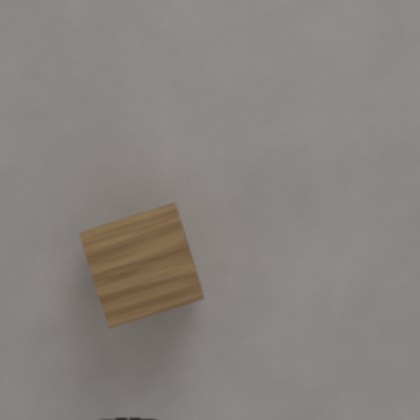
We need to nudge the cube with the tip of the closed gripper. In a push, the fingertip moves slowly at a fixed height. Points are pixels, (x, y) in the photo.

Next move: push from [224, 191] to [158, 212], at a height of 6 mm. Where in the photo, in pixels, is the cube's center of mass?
[144, 261]

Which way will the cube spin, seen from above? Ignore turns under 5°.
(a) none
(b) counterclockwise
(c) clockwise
b
